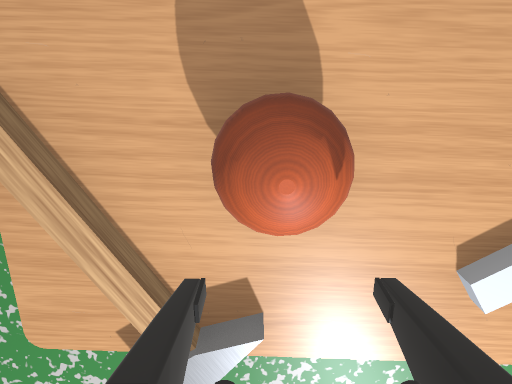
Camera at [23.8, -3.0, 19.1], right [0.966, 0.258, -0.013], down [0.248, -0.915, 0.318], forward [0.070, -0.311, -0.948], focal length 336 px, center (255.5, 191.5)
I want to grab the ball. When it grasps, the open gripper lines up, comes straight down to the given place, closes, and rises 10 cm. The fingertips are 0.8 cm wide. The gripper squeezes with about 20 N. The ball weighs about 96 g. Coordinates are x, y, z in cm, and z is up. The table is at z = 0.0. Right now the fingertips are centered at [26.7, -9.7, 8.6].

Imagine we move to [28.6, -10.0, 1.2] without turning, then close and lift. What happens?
A finger catches its edge, and pushes it aside.
